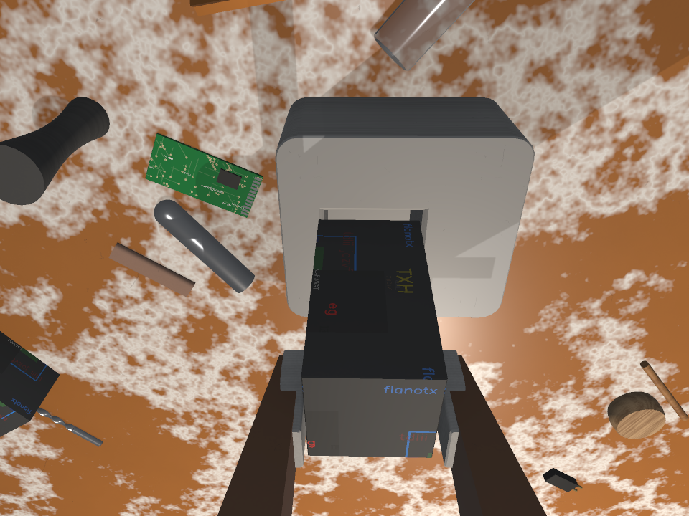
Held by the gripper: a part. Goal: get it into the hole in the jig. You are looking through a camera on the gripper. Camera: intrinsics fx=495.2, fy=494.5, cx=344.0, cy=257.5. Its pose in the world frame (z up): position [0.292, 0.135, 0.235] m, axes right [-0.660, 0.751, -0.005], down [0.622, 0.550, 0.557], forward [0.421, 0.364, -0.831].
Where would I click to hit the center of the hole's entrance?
(372, 253)

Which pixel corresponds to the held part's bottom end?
(367, 259)

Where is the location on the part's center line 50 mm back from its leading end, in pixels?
(370, 354)

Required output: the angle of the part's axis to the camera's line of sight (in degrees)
38°

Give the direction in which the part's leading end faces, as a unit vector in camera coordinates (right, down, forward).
[0.02, -0.62, 0.79]

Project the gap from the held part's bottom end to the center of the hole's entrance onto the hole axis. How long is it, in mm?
17.4 mm

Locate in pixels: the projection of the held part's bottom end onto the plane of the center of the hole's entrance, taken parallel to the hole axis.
(366, 236)

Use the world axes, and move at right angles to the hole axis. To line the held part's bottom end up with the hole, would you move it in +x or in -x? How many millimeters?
+x, 4.8 mm

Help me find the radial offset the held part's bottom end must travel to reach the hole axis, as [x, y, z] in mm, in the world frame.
[4.8, 8.0, 0.0]

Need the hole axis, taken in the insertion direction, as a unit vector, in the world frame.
[0.00, 0.00, -1.00]

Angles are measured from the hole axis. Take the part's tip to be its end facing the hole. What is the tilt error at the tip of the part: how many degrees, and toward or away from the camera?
4° toward the camera

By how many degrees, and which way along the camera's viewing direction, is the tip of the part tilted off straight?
4° toward the camera

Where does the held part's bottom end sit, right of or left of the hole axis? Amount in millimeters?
Left, 2.1 mm

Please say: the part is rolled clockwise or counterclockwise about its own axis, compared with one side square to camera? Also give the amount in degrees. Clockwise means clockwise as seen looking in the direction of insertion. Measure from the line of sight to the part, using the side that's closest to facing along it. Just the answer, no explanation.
Clockwise, 3°

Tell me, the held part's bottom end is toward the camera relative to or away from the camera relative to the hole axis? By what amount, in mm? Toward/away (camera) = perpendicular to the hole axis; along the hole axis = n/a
Toward, 9.1 mm

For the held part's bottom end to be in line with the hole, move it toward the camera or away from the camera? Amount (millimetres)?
Away, 9.1 mm

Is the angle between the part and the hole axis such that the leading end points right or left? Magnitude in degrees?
Right, 1°
